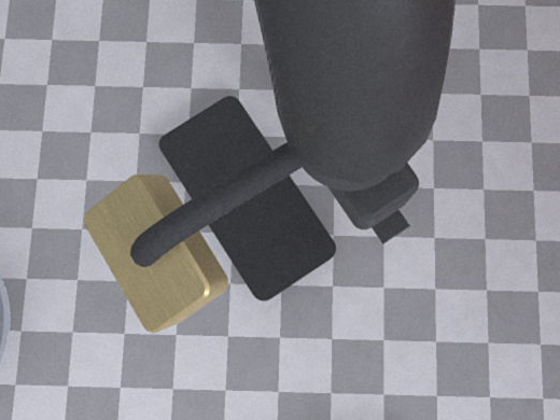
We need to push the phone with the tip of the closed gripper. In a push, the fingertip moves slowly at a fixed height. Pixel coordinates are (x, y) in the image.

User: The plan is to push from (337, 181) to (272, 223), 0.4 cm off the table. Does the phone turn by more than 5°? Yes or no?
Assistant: Yes
